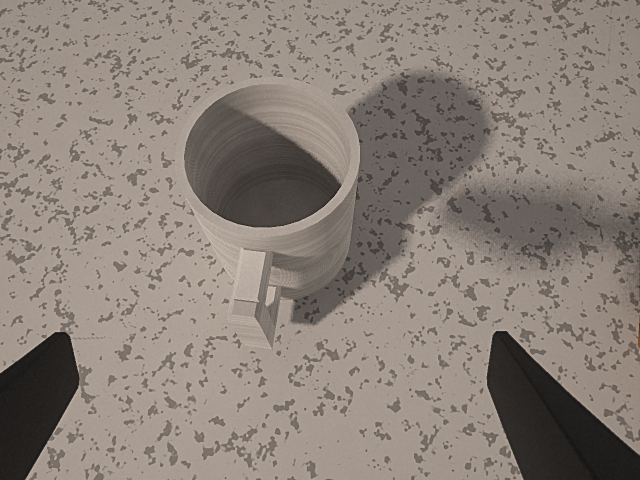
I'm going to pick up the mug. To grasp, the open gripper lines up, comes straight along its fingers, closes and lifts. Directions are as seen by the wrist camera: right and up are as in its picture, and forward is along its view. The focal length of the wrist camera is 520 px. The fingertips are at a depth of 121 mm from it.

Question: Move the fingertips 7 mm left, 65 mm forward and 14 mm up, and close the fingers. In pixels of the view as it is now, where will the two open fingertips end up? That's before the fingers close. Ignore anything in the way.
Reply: [140, 276] and [410, 275]

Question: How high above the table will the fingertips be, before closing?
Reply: 73 mm

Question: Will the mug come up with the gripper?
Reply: No

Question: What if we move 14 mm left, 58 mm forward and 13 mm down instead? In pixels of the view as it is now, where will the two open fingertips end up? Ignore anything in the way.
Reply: [113, 356] and [393, 355]

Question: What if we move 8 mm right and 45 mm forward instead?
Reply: [166, 325] and [469, 325]

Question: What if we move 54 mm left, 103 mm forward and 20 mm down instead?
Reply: [63, 350] and [286, 349]

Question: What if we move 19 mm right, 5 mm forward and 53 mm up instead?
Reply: [162, 136] and [559, 133]

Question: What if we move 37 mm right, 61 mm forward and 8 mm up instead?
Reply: [261, 294] and [538, 293]
